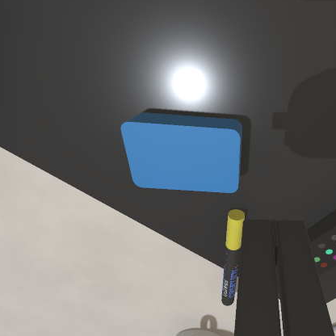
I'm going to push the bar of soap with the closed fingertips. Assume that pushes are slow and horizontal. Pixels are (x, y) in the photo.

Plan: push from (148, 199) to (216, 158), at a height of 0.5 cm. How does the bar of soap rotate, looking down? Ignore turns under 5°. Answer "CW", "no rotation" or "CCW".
CCW
